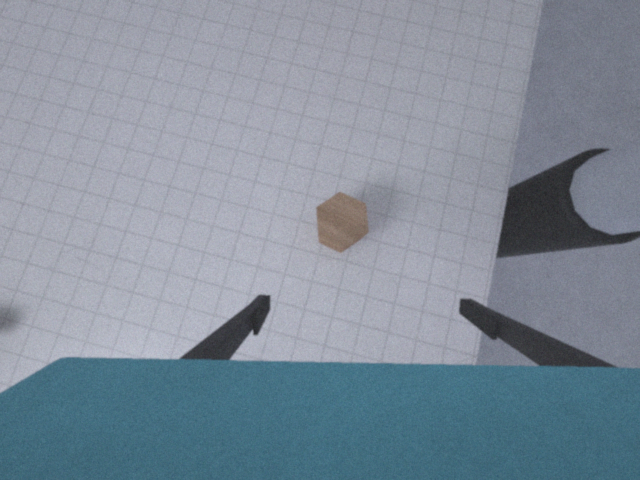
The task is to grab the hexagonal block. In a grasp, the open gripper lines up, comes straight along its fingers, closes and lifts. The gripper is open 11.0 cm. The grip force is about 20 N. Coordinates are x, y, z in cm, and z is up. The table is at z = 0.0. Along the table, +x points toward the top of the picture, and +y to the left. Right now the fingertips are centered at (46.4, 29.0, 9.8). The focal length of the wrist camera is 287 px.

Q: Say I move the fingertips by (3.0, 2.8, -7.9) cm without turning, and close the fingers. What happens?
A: The fingers miss it, and close on air.

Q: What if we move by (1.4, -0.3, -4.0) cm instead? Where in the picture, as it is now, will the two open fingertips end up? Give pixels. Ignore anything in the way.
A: (284, 278) and (435, 280)

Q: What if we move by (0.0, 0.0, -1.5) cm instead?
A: (274, 300) and (447, 303)

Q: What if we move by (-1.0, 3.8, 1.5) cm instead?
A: (194, 323) and (402, 327)

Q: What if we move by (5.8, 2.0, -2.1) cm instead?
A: (249, 213) and (409, 215)
